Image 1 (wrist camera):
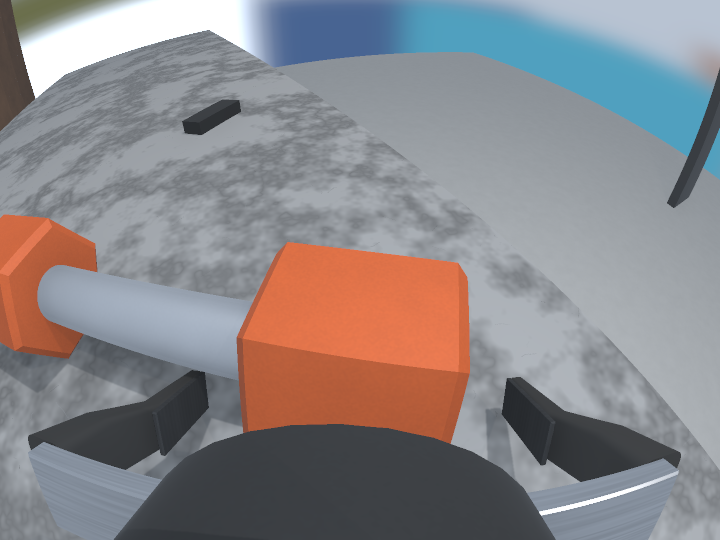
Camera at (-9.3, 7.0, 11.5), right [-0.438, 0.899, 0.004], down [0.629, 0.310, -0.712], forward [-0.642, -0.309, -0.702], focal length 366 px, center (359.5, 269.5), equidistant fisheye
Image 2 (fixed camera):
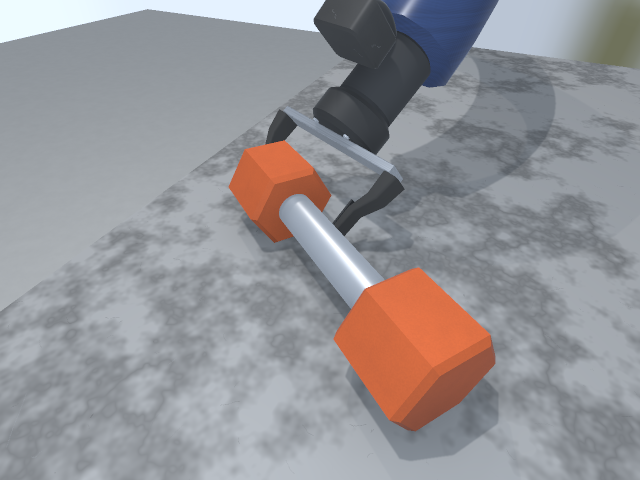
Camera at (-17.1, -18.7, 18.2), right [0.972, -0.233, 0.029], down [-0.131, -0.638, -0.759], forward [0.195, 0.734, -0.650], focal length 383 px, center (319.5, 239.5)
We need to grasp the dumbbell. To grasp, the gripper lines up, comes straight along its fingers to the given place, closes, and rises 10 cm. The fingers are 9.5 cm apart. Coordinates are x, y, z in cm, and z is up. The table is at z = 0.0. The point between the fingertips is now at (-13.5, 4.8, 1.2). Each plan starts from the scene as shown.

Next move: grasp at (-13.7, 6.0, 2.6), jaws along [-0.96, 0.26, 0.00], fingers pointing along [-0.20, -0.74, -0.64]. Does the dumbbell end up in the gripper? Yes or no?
No

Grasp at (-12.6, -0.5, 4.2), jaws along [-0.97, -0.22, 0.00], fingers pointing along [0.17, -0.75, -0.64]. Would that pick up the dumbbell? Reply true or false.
false

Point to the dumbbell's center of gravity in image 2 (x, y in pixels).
(332, 252)
